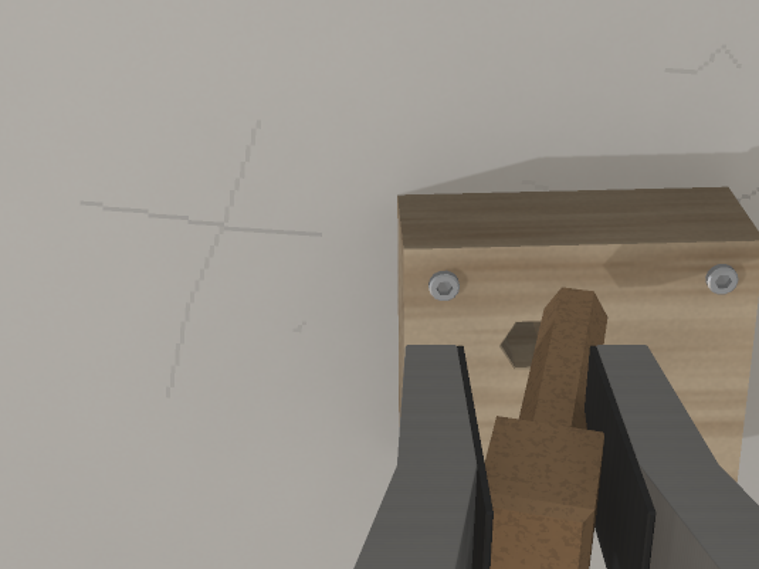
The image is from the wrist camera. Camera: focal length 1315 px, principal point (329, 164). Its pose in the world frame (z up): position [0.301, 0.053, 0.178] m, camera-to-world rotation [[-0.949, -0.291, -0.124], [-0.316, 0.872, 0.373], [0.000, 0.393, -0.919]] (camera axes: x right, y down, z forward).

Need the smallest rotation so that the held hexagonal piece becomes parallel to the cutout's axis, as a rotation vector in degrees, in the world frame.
[7, -14, 0]
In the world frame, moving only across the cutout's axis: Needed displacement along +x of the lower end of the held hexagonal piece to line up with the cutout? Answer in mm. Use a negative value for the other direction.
0.7
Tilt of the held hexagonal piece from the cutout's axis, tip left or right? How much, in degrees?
15 deg right
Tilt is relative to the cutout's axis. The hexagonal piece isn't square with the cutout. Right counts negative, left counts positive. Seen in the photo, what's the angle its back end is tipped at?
15°
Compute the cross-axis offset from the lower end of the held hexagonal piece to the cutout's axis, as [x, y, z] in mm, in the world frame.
[0.7, 10.9, 0.0]
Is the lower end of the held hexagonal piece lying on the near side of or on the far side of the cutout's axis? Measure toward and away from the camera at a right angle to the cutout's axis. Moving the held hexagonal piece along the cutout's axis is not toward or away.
near side
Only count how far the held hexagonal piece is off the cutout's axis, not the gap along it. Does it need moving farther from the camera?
Yes.
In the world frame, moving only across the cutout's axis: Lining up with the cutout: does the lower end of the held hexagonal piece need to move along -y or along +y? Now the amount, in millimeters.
10.9 mm +y
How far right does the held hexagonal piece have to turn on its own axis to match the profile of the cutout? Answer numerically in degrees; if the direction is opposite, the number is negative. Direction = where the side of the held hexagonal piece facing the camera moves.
-2
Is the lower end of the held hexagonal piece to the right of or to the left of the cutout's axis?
right
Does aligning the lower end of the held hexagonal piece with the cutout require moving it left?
yes
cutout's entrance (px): (531, 345)
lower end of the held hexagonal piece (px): (576, 311)
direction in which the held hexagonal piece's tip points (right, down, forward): [0.26, -0.42, 0.87]
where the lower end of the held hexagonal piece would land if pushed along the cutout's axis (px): (565, 281)
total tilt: 15 deg
